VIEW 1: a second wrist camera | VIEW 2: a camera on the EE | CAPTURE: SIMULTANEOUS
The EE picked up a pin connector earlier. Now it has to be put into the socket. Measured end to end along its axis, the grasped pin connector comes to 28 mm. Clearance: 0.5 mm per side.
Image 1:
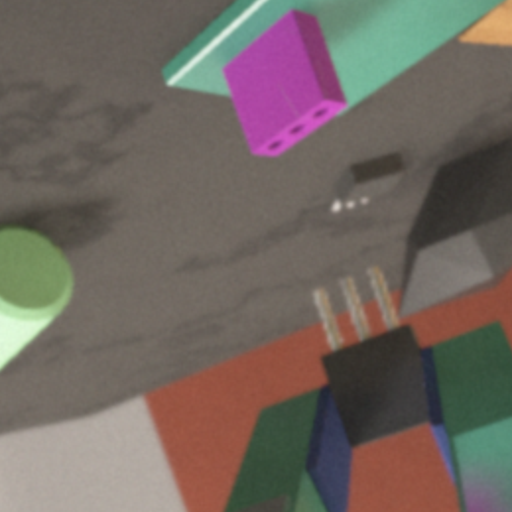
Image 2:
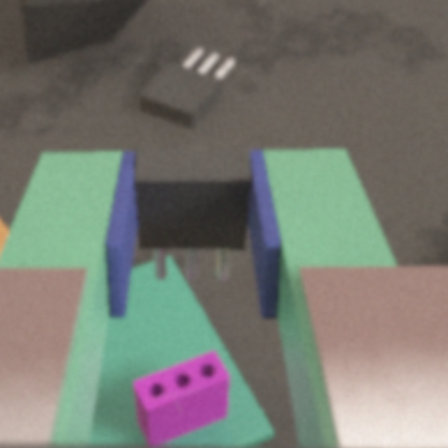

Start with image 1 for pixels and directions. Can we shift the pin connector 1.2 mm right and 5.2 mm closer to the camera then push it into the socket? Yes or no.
No. Tilt the pin connector's rear end 3.9° farther from the camera, pivoting on its tip. Turn it 25.0° counterclockwise, as seen from its rear end. Then make that move, and push it straight in.

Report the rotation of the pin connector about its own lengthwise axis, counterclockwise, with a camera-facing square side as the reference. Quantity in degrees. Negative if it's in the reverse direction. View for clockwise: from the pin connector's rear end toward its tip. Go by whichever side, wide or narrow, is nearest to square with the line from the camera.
8.6

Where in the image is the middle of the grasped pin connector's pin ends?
(345, 279)

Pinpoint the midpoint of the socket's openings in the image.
(299, 129)

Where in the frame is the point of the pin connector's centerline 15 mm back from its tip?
(374, 362)

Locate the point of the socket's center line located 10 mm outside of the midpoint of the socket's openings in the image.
(320, 188)

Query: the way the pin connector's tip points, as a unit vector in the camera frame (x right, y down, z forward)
[-0.32, -0.95, 0.03]

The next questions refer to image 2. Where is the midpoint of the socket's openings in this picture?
(181, 379)

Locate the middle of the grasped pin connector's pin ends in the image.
(191, 275)

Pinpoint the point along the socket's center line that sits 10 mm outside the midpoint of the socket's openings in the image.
(181, 349)

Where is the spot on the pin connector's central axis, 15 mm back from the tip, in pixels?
(192, 219)

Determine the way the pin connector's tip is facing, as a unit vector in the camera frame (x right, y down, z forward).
[0.05, 0.61, 0.79]

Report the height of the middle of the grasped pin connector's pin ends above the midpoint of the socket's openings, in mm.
24.6

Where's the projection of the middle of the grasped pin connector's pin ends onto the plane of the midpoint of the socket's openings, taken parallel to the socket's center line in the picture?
(191, 356)

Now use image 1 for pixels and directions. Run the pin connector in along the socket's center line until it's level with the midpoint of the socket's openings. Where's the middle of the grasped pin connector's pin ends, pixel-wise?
(296, 143)
